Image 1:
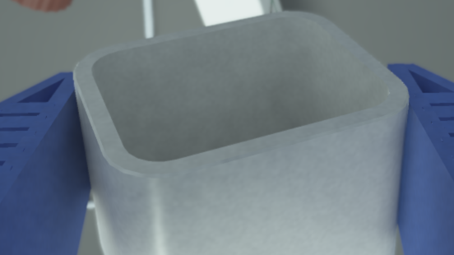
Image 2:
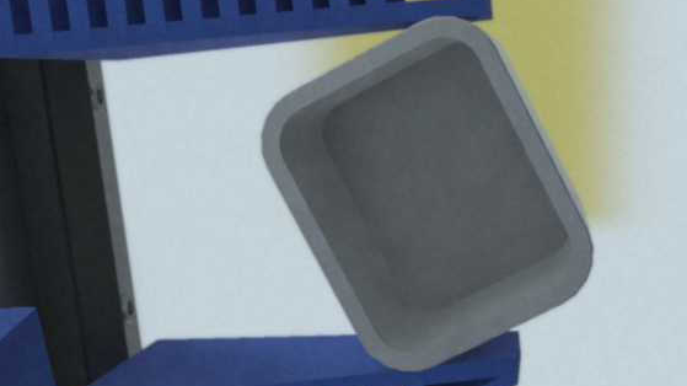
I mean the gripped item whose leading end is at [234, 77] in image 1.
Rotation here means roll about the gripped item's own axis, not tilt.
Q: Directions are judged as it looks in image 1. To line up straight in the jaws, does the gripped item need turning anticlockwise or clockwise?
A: clockwise

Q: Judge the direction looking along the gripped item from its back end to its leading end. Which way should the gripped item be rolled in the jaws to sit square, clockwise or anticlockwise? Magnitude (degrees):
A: 22 degrees anticlockwise
